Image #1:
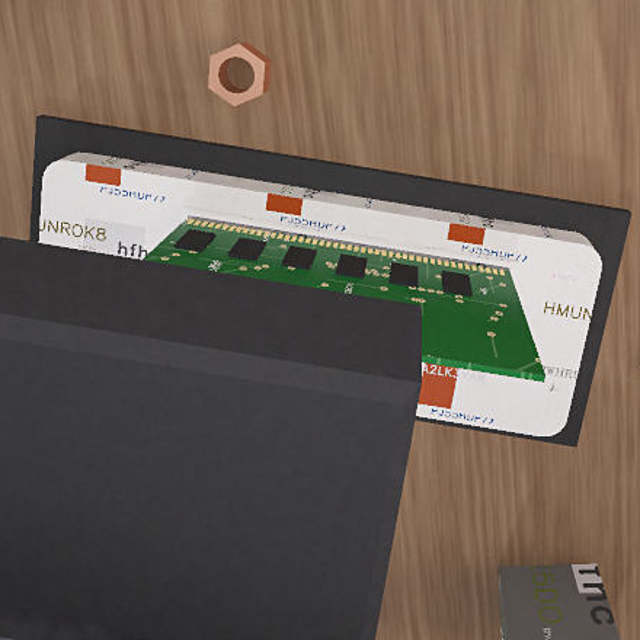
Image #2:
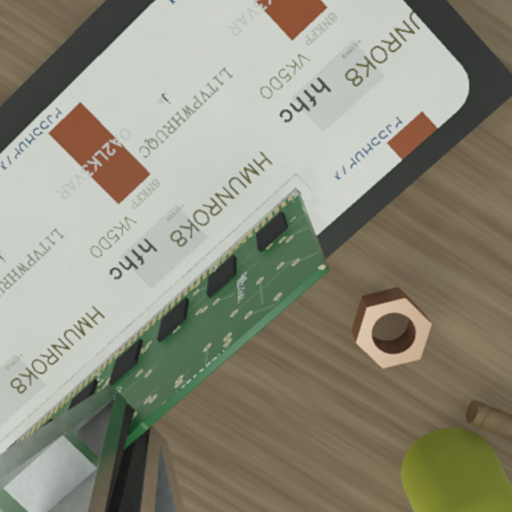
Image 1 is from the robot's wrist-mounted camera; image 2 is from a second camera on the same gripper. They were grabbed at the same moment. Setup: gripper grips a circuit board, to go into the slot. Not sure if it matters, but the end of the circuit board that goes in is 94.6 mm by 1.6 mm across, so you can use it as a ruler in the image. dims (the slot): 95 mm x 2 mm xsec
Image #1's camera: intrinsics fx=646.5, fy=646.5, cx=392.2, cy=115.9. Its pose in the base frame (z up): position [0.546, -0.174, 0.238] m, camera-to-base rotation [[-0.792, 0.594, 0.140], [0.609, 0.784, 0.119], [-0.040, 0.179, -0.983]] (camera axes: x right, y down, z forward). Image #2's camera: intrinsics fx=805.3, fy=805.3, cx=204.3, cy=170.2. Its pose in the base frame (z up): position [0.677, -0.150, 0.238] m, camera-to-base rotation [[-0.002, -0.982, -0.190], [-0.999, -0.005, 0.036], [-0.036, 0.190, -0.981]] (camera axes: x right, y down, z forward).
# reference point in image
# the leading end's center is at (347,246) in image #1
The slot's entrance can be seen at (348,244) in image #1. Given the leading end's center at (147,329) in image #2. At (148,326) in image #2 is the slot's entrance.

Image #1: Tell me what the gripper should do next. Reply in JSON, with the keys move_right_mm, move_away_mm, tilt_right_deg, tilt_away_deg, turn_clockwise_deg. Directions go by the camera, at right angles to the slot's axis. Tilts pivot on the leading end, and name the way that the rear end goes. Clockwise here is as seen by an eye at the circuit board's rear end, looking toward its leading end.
{"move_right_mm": 0.0, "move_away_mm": 0.0, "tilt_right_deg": 0, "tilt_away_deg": 0, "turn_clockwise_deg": 0}
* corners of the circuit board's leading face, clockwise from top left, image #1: (194,219), (501,269), (500,274), (194,224)
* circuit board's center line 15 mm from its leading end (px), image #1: (341,267)
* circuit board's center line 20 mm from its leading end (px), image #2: (137,366)
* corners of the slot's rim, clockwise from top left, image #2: (11,444), (289,193), (295,199), (17,449)
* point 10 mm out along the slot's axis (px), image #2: (143,343)
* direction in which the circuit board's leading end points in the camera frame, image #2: [0.03, -0.19, 0.98]
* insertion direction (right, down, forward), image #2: [0.04, -0.19, 0.98]
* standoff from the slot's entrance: 2 mm
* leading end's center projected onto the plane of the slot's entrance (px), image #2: (147,326)
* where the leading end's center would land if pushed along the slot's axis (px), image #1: (348,244)
